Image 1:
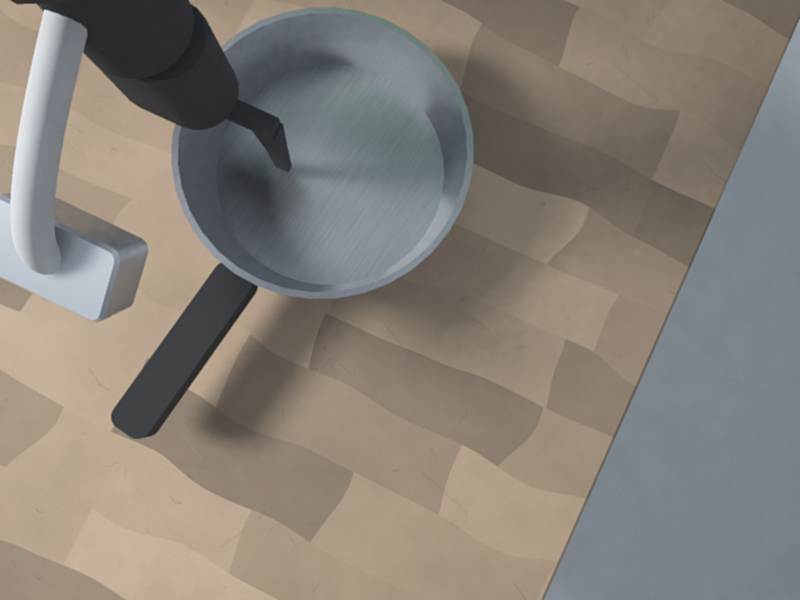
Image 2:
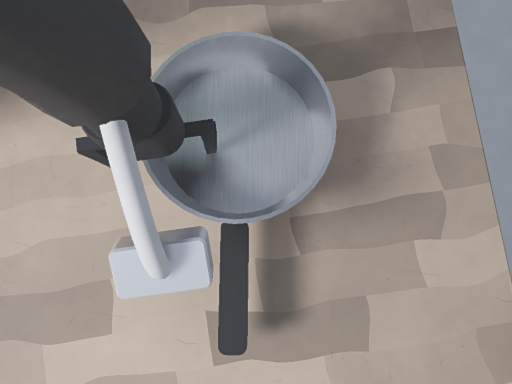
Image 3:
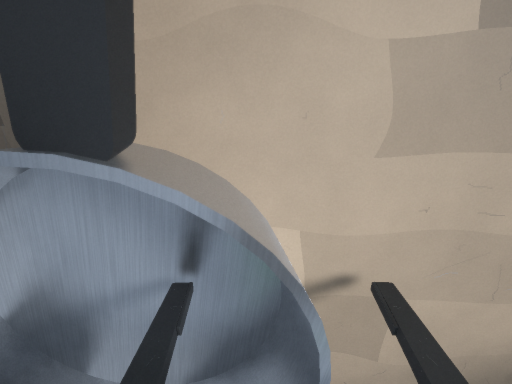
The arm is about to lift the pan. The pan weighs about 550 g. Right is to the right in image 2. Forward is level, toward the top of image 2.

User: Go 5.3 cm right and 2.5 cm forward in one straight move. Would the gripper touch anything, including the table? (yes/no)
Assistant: yes
